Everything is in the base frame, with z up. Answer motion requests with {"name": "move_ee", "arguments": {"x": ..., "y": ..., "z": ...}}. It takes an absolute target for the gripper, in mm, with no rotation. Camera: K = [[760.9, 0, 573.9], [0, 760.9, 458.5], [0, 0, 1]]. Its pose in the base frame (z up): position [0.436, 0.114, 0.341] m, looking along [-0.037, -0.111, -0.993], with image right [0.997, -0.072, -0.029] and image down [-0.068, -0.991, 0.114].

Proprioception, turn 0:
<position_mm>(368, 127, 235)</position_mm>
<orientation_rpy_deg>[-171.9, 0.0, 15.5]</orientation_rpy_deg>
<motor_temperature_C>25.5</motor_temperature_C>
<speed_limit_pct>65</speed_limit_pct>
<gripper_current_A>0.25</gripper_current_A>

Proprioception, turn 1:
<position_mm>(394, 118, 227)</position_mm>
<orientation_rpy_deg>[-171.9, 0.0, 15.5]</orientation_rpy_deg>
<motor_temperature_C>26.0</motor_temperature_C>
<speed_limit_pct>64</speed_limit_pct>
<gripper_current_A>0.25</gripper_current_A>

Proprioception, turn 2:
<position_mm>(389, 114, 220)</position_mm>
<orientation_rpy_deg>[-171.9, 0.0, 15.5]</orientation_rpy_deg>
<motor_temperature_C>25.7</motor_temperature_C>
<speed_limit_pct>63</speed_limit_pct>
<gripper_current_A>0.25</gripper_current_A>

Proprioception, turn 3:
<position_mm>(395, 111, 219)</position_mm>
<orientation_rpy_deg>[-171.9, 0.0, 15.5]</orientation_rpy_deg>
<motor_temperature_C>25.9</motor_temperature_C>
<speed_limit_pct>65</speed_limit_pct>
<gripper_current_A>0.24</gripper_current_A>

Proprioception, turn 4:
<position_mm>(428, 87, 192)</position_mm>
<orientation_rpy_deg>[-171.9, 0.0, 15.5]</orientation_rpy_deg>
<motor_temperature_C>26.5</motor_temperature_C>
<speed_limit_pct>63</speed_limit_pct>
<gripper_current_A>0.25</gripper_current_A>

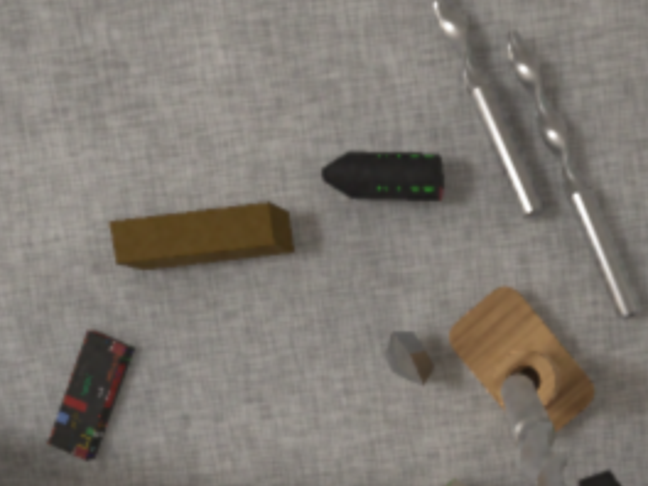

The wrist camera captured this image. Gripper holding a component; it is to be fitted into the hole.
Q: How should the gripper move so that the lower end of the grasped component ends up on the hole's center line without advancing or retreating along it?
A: {"name": "move_ee", "arguments": {"x": 428, "y": 90, "z": 192}}

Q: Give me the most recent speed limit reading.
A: 63%

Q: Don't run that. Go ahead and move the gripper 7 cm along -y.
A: {"name": "move_ee", "arguments": {"x": 428, "y": 17, "z": 192}}

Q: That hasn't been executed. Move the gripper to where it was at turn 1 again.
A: {"name": "move_ee", "arguments": {"x": 394, "y": 118, "z": 227}}
